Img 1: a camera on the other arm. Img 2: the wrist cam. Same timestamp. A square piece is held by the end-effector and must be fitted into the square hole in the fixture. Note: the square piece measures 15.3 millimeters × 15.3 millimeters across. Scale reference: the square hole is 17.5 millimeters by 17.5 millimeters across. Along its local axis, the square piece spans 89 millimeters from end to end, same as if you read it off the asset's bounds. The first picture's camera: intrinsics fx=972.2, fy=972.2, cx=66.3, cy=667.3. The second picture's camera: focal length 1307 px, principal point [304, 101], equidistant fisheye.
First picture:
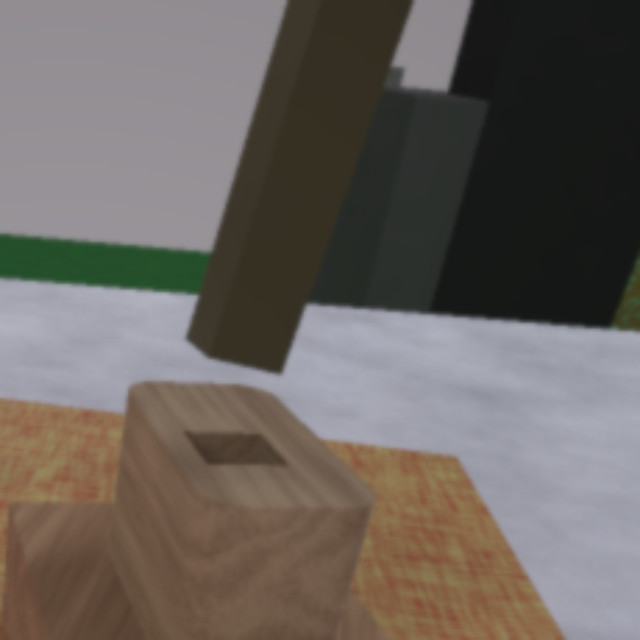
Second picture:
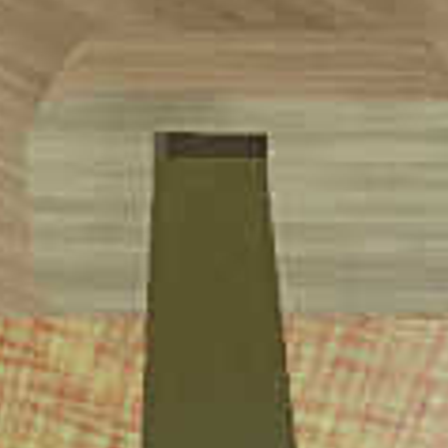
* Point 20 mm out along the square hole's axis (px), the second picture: [203, 236]
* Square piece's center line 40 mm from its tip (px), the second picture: [215, 385]
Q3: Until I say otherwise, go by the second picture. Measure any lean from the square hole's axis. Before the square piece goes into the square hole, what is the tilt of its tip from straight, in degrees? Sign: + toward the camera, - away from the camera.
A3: +9.4°
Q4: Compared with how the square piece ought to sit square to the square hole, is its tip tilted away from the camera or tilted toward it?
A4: Toward it
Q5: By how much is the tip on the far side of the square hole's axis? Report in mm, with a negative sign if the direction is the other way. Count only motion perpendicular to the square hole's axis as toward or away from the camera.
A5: -4
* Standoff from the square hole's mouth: 18 mm
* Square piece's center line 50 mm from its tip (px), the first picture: [327, 65]
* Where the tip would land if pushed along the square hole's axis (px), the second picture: [215, 163]
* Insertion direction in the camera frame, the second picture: [-0.03, -0.28, 0.96]
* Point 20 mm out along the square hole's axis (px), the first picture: [254, 350]
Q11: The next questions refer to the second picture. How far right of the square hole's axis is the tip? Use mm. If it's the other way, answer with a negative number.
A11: 0
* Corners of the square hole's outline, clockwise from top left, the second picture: [151, 132], [266, 133], [265, 239], [154, 238]
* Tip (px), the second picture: [210, 205]
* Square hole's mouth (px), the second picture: [209, 186]
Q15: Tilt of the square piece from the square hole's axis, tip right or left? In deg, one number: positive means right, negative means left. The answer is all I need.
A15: -4.3
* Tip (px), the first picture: [232, 356]
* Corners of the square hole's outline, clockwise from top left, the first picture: [182, 431], [261, 433], [290, 465], [206, 464]
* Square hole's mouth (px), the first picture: [235, 448]
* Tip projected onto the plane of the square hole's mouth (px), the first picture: [215, 446]
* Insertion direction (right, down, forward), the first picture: [-0.09, 0.83, 0.55]
